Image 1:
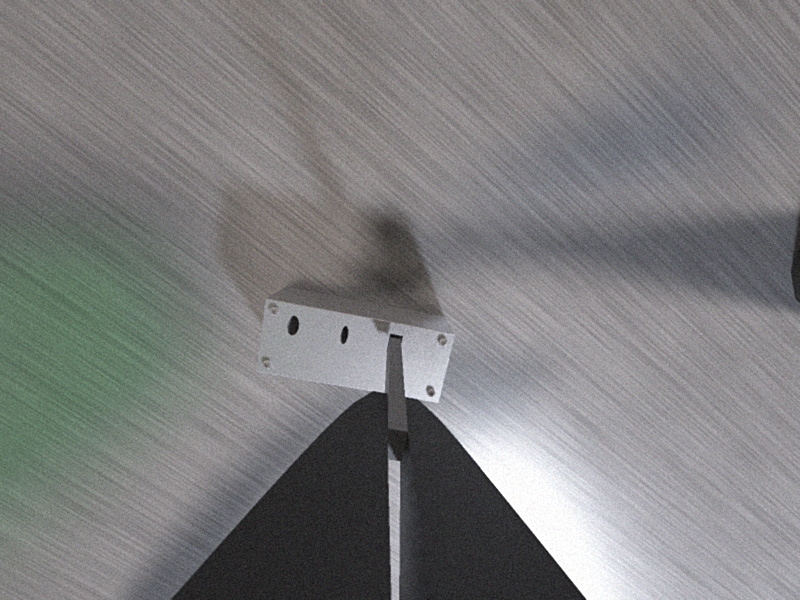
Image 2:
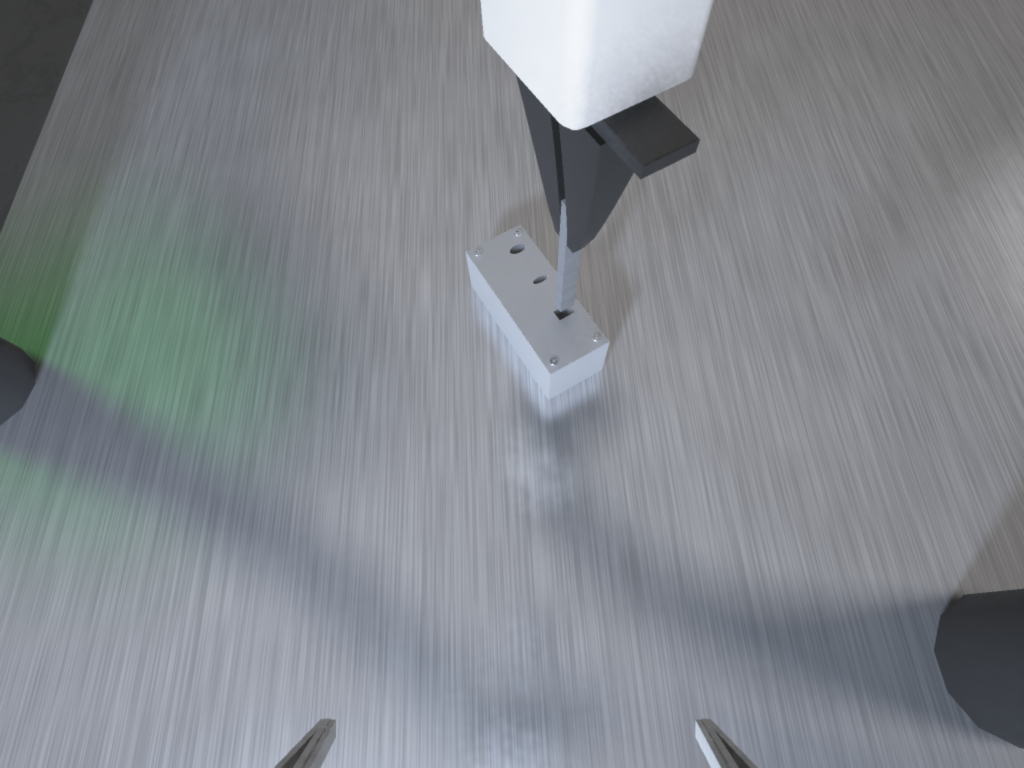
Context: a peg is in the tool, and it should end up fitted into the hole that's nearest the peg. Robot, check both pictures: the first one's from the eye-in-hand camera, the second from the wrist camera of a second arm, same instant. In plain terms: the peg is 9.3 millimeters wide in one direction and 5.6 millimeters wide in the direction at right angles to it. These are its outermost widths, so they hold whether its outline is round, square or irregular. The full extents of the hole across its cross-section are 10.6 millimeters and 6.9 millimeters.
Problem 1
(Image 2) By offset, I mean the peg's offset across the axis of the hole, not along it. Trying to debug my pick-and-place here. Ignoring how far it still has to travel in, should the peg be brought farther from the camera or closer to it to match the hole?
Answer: Closer

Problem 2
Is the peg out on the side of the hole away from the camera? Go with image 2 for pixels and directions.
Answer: Yes
